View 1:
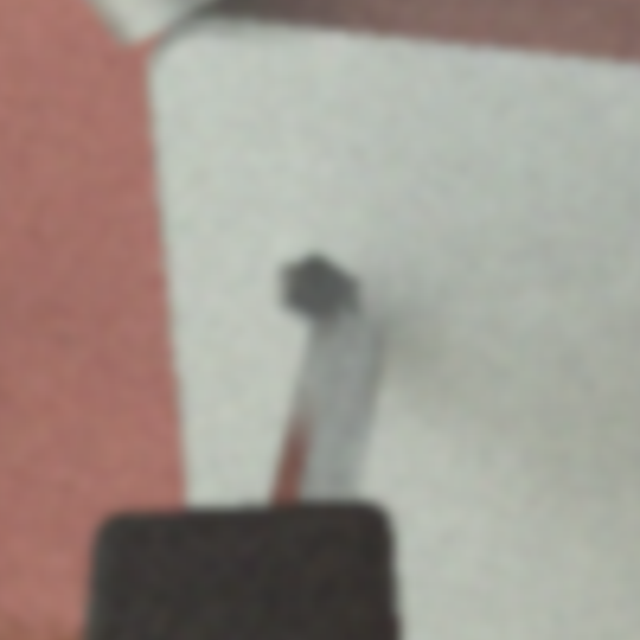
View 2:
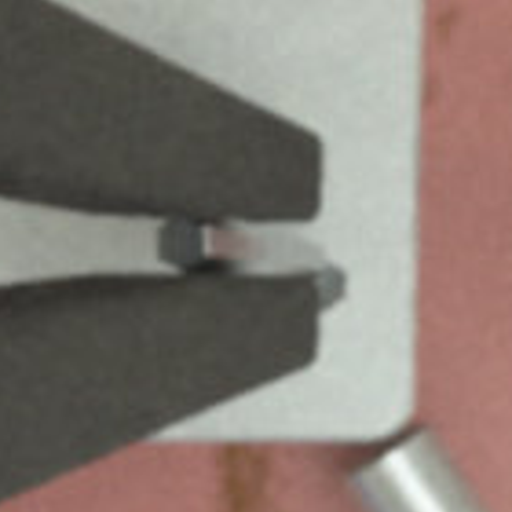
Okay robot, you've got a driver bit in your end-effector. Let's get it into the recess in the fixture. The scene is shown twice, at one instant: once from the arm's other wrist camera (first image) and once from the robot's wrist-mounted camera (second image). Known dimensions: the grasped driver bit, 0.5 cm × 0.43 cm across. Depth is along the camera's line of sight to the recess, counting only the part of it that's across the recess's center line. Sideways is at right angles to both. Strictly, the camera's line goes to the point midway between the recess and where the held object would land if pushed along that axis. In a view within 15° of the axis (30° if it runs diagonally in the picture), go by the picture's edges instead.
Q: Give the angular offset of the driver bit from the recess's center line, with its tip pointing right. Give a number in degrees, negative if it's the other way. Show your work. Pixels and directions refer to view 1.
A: Tip at [348, 340]
10 mm back along its center line: [324, 450]
If it were straight, that would be at [293, 441]
The difference has a component of 31.4 px right
At about 17.93 px/mm, that's 31.4 / 17.93 = 1.8 mm
Its back end leans asin(1.8 / 10) = 10° that way, so its tip points left
Answer: -10
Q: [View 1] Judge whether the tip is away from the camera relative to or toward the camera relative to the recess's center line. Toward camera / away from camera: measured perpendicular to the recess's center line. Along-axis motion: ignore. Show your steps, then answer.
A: Tip at [348, 340], recess at [319, 294]
Gap along the axis ≈ 0.5 mm
Pushed straight in, it lands at [350, 335]
Its miss has a component of 19.6 px away from the camera
Scale that way ≈ 13.16 px/mm
Offset = 19.6 / 13.16 = 1.5 mm
Answer: Away
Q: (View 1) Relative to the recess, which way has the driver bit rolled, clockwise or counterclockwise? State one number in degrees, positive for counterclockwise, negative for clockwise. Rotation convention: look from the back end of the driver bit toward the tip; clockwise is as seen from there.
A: 5
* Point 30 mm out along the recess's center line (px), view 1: [129, 625]
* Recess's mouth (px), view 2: [323, 285]
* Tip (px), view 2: [306, 262]
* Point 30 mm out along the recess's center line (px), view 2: [305, 292]
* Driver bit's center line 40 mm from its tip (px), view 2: [190, 243]
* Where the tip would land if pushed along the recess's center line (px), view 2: [306, 262]
